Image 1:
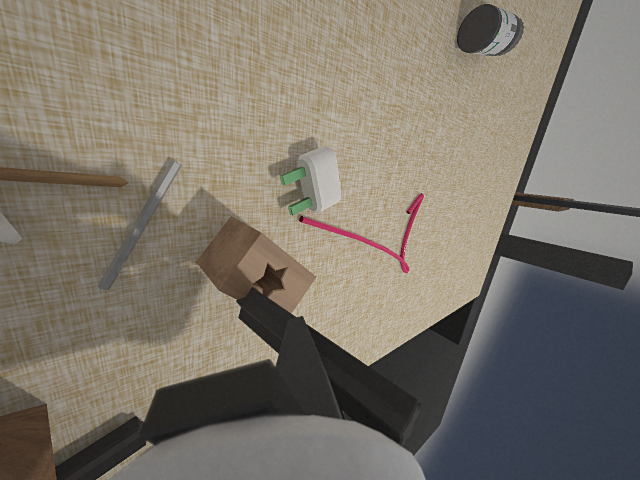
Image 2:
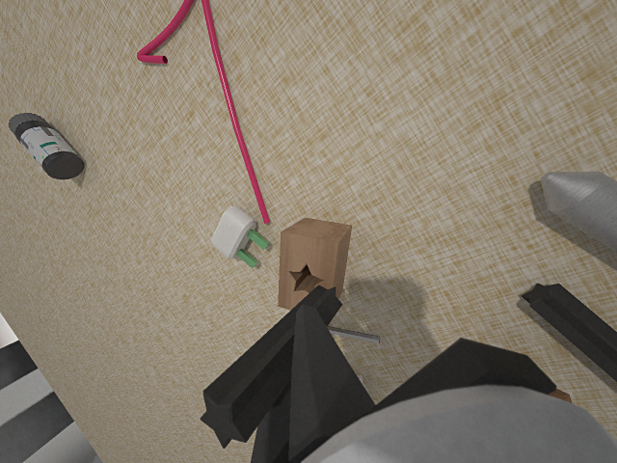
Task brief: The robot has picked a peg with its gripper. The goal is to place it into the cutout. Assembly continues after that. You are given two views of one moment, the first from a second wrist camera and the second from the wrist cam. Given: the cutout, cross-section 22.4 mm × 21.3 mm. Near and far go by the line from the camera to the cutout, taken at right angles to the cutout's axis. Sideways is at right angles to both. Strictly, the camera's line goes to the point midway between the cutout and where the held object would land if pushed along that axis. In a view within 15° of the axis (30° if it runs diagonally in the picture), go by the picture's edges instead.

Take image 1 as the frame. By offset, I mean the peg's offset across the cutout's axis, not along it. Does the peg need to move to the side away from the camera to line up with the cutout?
Yes
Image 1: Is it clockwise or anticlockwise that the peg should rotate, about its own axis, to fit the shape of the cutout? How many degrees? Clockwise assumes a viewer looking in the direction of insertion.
Anticlockwise, 24°
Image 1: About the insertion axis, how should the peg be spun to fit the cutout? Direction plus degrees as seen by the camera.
CCW 24°
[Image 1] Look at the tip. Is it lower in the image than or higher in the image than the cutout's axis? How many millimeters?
Lower, 17 mm
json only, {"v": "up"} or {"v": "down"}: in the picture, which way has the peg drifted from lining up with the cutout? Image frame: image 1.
{"v": "down"}
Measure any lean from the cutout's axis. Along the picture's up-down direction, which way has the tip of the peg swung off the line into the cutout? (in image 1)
Downward
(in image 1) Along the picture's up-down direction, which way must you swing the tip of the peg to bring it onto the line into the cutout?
Upward
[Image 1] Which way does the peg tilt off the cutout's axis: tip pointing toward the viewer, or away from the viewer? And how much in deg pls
Toward, 5°
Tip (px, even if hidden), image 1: (248, 302)
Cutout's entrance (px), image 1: (271, 281)
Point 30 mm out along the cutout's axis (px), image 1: (303, 306)
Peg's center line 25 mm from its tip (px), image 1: (277, 324)
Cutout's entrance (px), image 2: (304, 281)
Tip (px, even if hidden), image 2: (328, 297)
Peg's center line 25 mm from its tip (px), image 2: (311, 316)
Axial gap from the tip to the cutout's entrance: 1 mm
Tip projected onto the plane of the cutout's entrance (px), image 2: (328, 296)
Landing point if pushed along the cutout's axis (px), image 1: (247, 301)
